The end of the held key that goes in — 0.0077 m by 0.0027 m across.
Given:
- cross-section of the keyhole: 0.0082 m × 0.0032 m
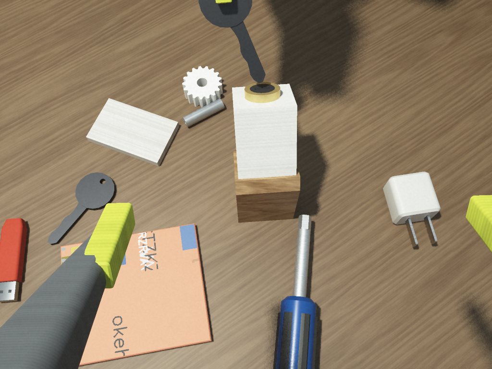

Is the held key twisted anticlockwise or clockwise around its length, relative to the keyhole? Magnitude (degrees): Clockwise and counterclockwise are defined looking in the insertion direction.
Can't tell exactly from this view: somewhere between 28 deg clockwise and 5 deg anticlockwise. I'd look again from closer, or from another side.
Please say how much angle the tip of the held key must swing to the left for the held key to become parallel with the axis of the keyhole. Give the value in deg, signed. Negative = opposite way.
21
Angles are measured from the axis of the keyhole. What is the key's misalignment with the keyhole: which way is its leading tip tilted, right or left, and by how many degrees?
Right, 21 degrees
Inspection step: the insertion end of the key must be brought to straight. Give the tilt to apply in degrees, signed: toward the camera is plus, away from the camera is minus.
-6°
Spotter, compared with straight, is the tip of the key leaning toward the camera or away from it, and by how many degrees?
Toward the camera, 6°
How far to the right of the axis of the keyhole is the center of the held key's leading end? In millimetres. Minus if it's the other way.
-0.6
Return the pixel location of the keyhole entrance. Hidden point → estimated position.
(262, 88)
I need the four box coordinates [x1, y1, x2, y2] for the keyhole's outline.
[254, 86, 270, 89]
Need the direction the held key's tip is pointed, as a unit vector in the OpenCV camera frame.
[0.40, 0.83, 0.40]
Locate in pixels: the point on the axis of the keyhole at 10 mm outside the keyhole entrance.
(261, 70)
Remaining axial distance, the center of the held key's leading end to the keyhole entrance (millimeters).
3.8 mm
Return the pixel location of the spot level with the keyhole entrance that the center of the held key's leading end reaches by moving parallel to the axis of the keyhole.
(261, 88)
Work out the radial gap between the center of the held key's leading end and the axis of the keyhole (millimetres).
0.7 mm
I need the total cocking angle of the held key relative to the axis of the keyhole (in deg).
22 deg
